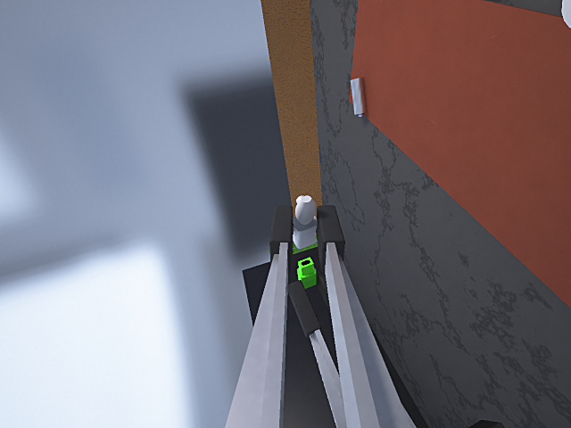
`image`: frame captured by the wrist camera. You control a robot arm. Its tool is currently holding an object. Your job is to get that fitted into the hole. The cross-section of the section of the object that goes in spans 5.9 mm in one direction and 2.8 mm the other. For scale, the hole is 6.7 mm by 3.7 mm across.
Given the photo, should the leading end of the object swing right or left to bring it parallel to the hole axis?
right
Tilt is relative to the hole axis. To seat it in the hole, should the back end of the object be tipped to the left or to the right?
left
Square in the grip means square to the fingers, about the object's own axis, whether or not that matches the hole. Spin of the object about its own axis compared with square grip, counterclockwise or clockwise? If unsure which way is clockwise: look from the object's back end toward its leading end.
counterclockwise
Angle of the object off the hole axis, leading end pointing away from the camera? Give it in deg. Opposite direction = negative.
12.6
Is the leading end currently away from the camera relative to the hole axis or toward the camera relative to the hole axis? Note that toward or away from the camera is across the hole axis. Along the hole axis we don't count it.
toward
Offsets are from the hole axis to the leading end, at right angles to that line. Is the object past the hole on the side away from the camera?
No
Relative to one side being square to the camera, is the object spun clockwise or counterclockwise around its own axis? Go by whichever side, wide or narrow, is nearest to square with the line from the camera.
counterclockwise
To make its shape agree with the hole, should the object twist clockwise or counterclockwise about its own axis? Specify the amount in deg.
Unclear from this view: somewhere between 29.0° clockwise and 6.0° counterclockwise. A closer look or another angle would help.
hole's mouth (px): x=305, y=262
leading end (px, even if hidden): x=304, y=245
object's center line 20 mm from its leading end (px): x=304, y=229
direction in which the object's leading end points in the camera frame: [0.01, 0.59, 0.80]
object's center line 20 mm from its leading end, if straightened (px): x=301, y=223
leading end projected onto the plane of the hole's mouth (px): x=306, y=265
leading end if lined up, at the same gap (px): x=303, y=242
